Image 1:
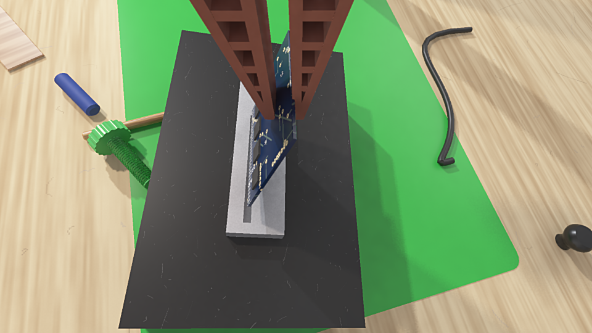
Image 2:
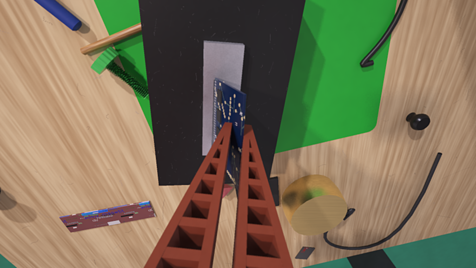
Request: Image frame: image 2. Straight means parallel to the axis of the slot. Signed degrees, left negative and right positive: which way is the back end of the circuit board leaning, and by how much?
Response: +14°

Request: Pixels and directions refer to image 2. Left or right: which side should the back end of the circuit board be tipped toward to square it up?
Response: Left

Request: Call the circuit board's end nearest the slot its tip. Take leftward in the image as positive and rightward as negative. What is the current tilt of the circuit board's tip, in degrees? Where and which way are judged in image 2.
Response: 14°

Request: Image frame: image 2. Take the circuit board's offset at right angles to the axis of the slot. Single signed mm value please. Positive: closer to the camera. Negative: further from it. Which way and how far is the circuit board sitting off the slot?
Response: 4

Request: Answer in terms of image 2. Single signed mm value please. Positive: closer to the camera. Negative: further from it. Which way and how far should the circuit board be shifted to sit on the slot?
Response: -4

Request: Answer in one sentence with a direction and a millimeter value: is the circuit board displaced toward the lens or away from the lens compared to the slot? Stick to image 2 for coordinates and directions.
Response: It is displaced 4 mm toward the lens.

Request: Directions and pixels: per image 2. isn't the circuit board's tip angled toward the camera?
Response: no

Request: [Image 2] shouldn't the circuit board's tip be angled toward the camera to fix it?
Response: yes

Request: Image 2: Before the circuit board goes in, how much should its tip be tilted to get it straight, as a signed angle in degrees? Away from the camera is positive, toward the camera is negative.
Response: -6°
